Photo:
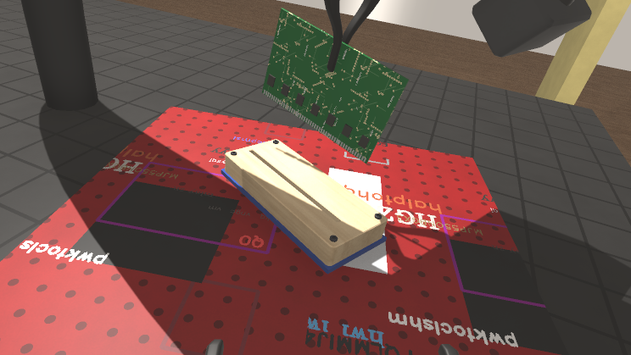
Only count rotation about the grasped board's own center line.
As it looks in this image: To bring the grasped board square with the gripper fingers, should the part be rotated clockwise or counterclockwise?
Clockwise

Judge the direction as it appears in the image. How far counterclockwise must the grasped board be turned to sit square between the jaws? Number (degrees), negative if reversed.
-13
